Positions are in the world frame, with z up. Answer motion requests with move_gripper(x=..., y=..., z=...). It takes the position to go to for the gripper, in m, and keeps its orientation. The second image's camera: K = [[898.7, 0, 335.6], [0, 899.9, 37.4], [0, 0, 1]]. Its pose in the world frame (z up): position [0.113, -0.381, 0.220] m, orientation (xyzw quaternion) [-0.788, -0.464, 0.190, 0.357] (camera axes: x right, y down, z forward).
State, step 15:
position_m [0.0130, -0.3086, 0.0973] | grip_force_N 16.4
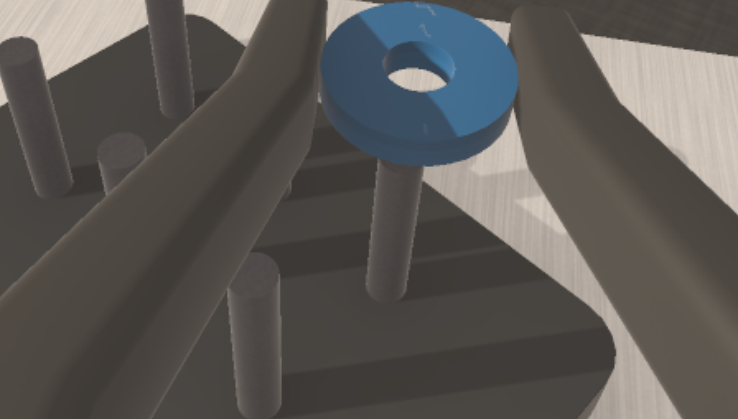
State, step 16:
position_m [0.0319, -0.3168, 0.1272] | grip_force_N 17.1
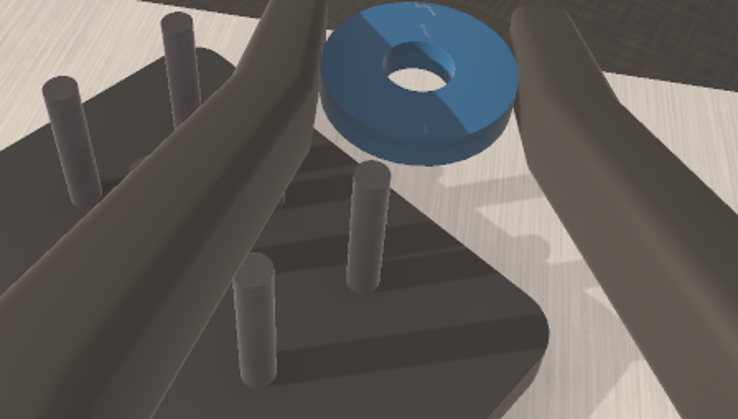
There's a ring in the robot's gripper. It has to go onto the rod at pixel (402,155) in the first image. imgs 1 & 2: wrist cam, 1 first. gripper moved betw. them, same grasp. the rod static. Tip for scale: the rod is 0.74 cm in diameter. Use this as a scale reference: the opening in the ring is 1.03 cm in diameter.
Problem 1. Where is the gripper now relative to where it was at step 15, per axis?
[0.0189, -0.0082, 0.0299]

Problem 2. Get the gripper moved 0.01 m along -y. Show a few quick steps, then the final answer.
Now at [0.0319, -0.3168, 0.1272]
Move by [0.0000, -0.0100, 0.0000]
x: 0.0319 + 0.0000 = 0.0319
y: -0.3168 - 0.0100 = -0.3268
z: 0.1272 + 0.0000 = 0.1272
Final answer: move_gripper(x=0.0319, y=-0.3268, z=0.1272)
